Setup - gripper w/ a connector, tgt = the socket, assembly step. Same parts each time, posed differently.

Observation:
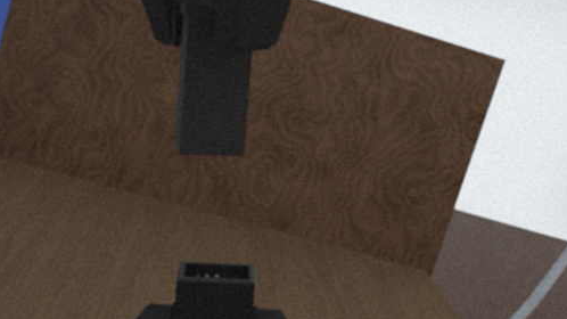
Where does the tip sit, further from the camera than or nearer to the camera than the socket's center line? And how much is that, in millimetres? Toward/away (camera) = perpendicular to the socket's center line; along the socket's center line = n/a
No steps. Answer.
Nearer, 3 mm
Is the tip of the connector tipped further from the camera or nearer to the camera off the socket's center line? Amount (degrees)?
Nearer, 3°
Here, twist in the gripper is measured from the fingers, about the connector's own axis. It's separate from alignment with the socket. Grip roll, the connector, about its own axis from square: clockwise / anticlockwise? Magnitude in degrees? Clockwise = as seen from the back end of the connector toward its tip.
Clockwise, 32°

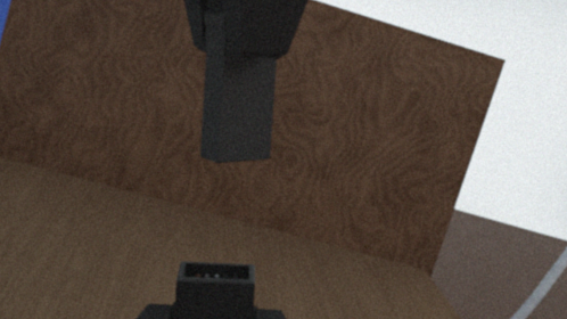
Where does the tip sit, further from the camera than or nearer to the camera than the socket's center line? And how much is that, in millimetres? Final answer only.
0 mm
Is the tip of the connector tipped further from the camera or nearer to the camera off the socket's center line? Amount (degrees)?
Nearer, 4°
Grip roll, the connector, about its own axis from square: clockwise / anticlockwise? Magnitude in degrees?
Anticlockwise, 8°

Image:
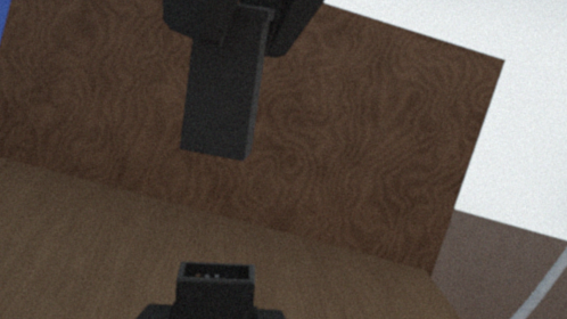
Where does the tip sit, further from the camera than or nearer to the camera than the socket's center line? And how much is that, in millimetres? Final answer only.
Nearer, 5 mm
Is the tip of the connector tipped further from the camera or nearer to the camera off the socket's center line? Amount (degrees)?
Further, 2°
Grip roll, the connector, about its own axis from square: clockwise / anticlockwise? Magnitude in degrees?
Anticlockwise, 31°

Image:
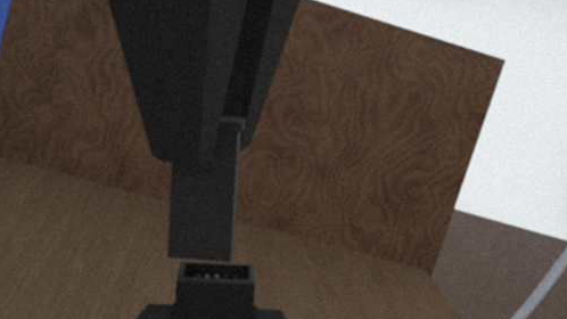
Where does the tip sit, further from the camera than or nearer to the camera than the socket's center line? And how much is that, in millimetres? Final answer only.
0 mm
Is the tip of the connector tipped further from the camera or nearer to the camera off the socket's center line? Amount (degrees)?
Nearer, 2°
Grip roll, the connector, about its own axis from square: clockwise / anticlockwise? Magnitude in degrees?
Anticlockwise, 21°

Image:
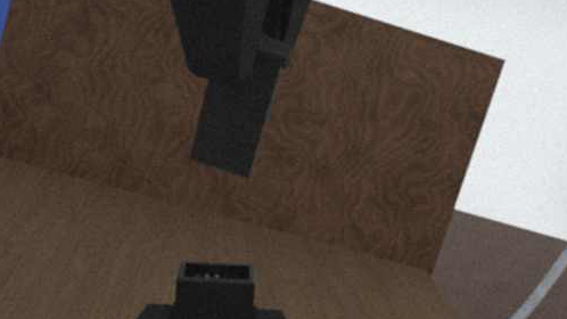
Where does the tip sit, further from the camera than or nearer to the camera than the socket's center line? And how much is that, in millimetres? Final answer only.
Further, 5 mm
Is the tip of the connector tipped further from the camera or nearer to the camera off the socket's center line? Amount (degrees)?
Further, 20°
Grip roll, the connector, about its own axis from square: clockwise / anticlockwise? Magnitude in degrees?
Anticlockwise, 18°

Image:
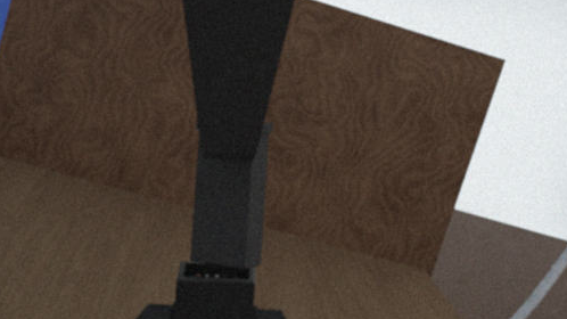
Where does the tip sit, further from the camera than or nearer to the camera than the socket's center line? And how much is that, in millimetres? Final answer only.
Nearer, 5 mm
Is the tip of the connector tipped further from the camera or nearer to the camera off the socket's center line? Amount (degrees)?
Nearer, 15°
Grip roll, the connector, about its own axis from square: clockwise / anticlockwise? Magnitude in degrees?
Clockwise, 30°

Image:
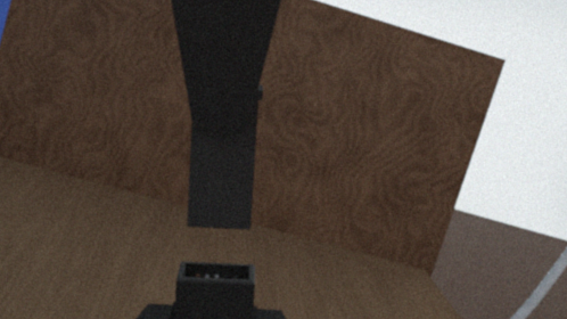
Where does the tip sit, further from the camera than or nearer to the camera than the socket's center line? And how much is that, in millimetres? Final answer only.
0 mm
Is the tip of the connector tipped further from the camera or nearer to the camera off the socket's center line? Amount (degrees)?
0°
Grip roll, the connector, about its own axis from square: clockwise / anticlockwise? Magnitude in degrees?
0°

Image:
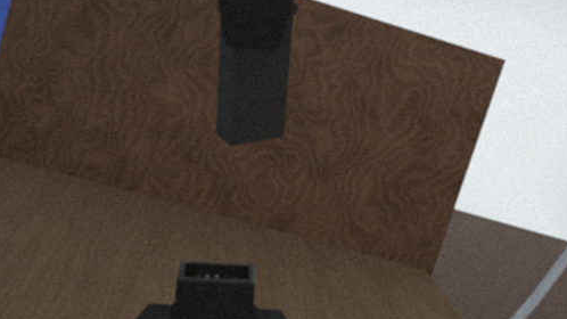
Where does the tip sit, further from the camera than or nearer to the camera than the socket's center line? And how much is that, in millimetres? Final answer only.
Further, 6 mm
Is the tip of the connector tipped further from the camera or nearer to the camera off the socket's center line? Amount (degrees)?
Further, 11°
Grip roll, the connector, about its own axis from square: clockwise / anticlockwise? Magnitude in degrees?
Anticlockwise, 29°
